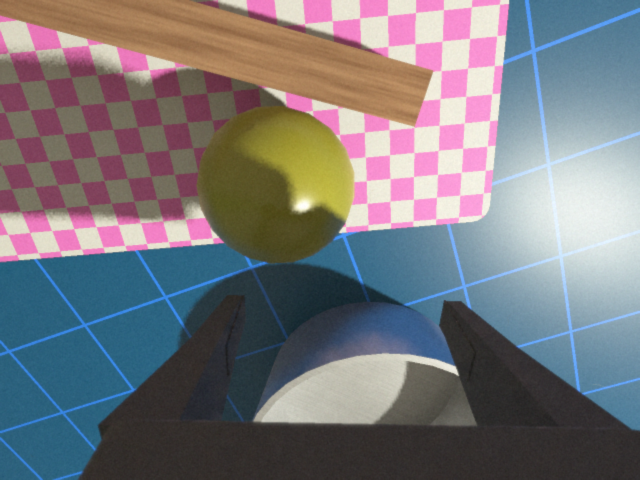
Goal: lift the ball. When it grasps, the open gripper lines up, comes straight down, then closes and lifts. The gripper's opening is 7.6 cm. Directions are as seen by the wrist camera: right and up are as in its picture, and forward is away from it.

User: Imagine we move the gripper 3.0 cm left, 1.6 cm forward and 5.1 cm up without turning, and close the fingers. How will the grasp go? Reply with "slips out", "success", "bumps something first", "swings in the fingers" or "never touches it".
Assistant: success

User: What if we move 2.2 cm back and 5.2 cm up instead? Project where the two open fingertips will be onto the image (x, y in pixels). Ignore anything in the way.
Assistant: [232, 159] and [462, 167]

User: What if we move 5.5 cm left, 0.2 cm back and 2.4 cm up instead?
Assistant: [101, 245] and [300, 251]

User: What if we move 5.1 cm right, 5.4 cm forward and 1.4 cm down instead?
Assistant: [361, 316] and [503, 320]

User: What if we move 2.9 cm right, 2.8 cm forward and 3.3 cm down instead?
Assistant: [319, 369] and [483, 372]

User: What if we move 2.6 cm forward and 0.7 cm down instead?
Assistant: [255, 312] and [422, 317]

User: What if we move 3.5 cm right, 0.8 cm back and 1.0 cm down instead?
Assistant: [337, 338] and [543, 343]

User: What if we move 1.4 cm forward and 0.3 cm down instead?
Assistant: [251, 309] and [430, 313]

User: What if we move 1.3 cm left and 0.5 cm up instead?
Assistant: [211, 296] and [407, 301]
